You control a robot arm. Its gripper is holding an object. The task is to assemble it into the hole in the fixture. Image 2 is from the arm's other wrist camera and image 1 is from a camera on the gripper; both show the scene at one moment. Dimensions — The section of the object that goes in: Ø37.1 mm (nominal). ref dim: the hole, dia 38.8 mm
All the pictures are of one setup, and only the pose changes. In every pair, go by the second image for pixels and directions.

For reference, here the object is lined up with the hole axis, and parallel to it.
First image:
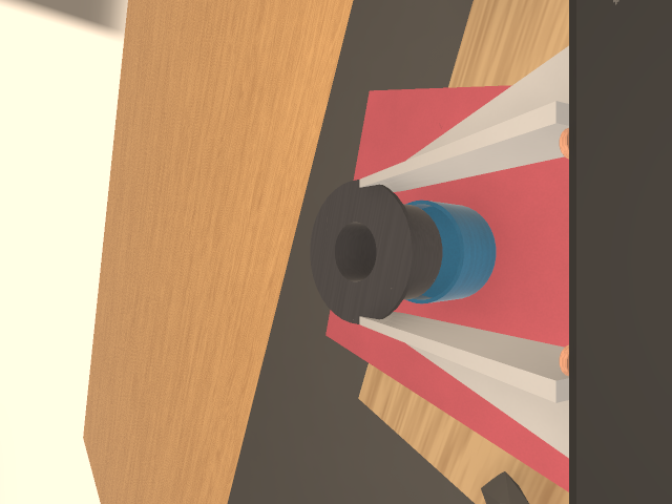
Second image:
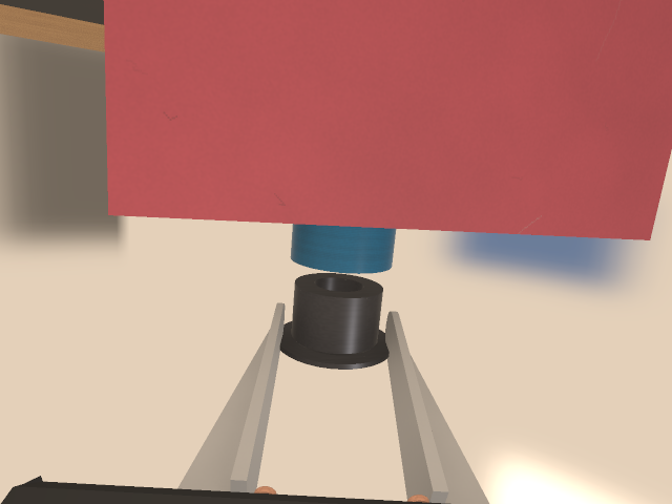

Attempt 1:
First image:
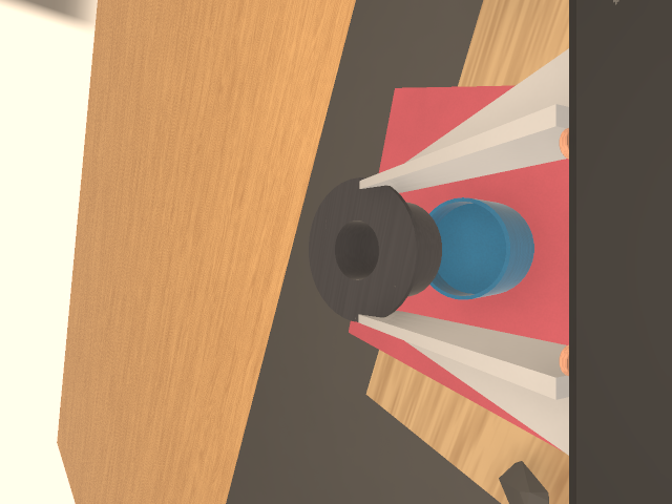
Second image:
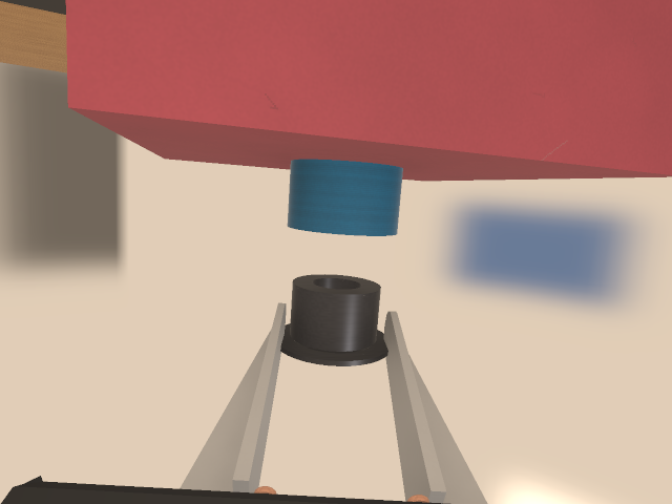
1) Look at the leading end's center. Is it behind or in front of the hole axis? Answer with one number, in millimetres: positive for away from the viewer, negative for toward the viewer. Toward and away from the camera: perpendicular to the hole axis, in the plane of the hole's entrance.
12.1

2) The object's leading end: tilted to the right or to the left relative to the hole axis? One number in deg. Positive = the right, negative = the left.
0

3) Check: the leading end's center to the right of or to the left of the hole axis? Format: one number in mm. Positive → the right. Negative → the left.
-0.6

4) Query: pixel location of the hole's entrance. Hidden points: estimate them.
(342, 229)

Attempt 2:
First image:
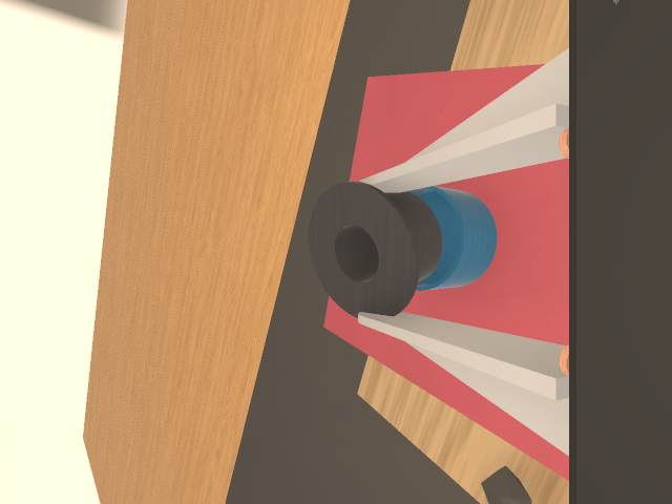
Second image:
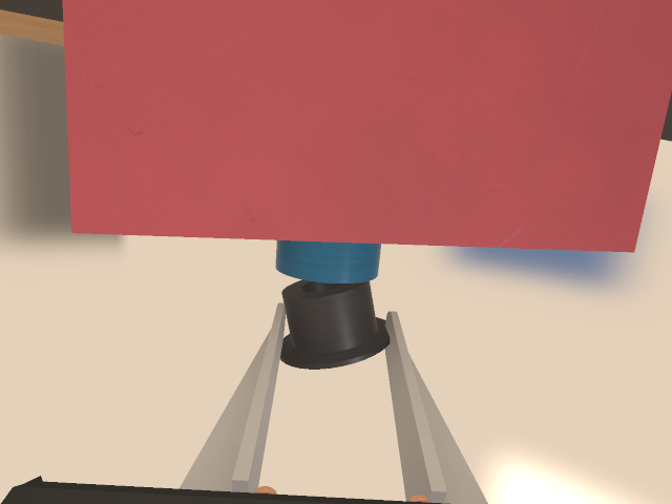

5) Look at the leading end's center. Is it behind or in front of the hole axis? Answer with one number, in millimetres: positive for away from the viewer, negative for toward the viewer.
2.6

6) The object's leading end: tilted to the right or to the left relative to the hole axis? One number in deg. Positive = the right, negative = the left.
-15

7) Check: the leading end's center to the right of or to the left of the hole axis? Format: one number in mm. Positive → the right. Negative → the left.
-0.2

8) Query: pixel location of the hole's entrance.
(327, 269)
